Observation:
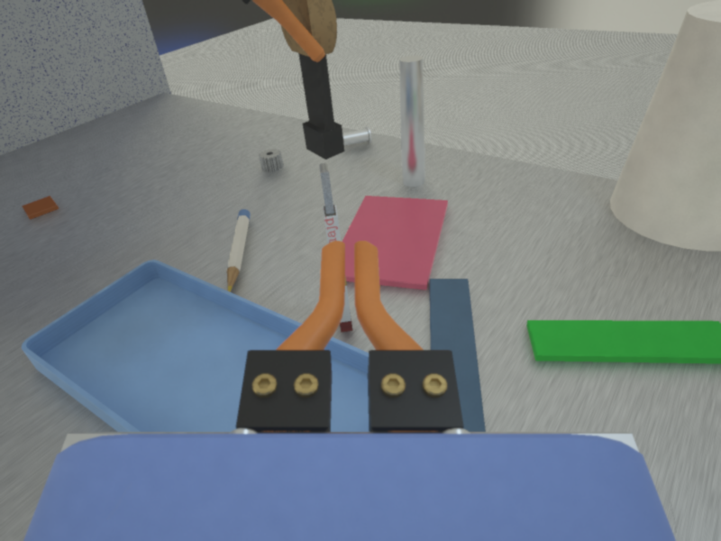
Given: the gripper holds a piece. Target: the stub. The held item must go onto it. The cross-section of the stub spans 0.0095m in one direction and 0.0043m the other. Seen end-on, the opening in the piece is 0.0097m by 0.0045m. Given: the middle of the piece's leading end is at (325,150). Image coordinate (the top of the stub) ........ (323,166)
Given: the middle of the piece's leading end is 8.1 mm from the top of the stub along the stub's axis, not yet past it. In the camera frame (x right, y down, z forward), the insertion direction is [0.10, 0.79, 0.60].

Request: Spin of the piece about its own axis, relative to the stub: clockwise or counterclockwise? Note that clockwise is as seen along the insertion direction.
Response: counterclockwise

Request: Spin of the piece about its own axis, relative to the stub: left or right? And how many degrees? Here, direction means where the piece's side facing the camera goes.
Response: 31.1° right

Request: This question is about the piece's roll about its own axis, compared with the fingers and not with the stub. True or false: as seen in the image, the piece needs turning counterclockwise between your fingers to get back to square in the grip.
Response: False

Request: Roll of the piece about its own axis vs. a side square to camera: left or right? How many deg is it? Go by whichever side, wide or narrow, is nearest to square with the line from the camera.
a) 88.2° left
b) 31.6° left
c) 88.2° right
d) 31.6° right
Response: d

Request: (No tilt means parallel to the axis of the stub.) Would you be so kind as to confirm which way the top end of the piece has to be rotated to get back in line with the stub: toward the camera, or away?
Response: Away

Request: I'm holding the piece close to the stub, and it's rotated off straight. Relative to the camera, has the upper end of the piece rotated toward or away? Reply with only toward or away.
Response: toward
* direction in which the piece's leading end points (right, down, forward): [0.09, 0.77, 0.63]
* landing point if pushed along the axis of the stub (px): (327,165)
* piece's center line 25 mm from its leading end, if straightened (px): (318,98)
